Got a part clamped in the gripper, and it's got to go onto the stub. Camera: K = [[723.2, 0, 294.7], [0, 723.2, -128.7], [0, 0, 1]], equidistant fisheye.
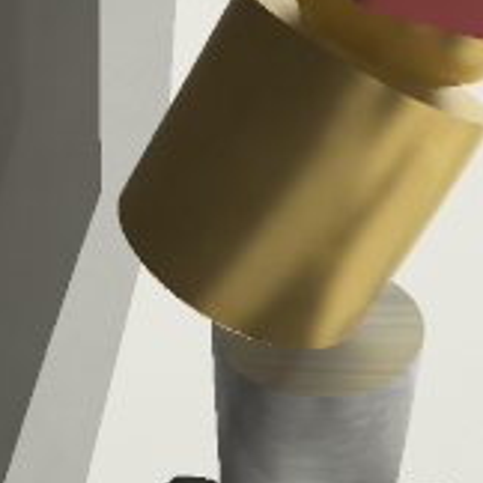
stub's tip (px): (318, 322)
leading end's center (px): (240, 258)
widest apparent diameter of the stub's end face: 214 px
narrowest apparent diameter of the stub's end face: 135 px
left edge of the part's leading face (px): (119, 195)
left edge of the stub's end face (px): (211, 319)
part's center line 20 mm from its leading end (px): (352, 77)
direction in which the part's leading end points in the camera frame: [-0.49, 0.87, -0.03]
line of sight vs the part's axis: 62.9 degrees
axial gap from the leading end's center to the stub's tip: 0.0079 m
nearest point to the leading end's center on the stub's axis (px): (322, 260)
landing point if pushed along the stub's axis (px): (240, 320)
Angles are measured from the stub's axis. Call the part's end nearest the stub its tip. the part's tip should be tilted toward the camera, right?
no
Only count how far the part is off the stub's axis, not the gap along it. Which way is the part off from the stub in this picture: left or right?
left
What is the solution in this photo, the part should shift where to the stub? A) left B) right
B
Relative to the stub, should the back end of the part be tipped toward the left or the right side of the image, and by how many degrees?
Toward the left side, 28.0 degrees
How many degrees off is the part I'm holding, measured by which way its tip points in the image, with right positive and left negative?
-28.0°
